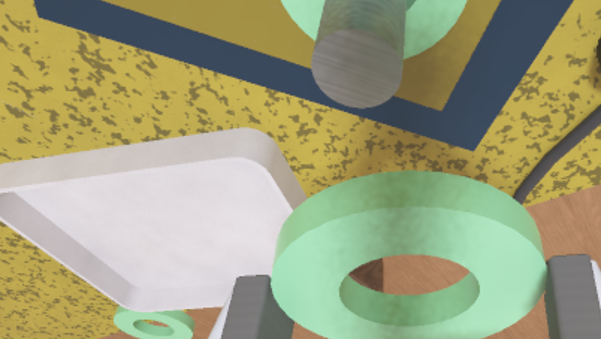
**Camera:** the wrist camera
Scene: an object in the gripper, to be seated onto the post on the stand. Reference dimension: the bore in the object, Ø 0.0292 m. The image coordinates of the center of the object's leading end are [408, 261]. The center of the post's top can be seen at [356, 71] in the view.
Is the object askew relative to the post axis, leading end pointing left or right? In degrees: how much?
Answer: 3 degrees left

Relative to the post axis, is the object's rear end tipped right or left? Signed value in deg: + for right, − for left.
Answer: 3

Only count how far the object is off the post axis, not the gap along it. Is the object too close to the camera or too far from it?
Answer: Too far

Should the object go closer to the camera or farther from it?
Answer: Closer

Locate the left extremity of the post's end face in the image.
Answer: [311, 66]

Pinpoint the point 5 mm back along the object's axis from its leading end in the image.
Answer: [409, 280]

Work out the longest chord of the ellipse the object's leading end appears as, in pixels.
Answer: 264

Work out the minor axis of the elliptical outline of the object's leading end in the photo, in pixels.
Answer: 151

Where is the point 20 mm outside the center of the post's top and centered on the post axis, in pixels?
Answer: [348, 132]

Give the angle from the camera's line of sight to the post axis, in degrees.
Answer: 36

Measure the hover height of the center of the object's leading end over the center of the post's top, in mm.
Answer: 39

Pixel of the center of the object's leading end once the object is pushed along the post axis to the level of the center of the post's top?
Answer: [413, 136]

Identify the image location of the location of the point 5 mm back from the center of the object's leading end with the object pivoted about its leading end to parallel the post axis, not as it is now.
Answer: [407, 280]
